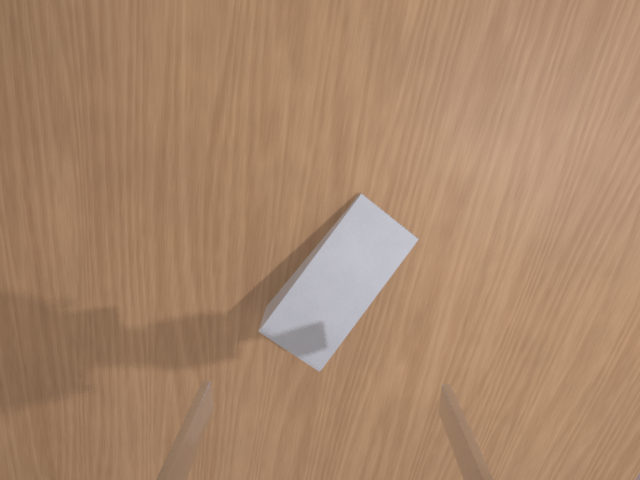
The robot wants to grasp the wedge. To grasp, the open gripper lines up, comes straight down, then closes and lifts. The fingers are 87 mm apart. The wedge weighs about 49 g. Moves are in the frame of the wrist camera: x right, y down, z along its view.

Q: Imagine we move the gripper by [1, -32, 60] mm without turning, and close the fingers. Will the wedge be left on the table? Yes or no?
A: Yes
